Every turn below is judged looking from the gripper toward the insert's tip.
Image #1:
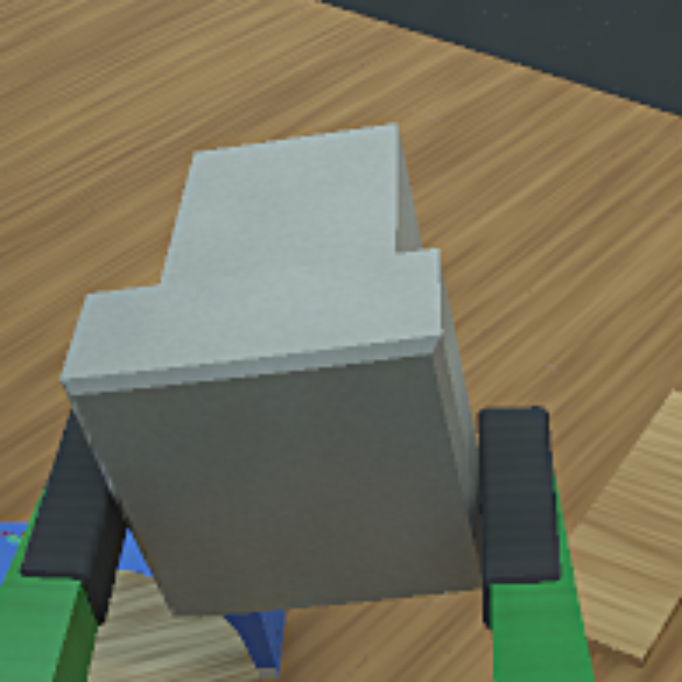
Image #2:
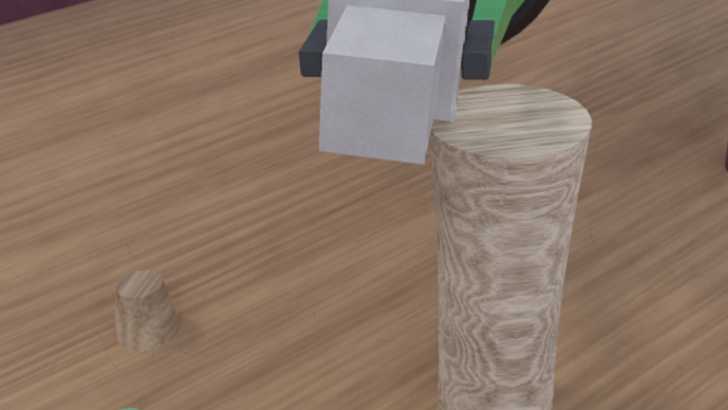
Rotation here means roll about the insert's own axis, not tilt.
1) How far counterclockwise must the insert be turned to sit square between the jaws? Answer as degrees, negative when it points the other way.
-6.9
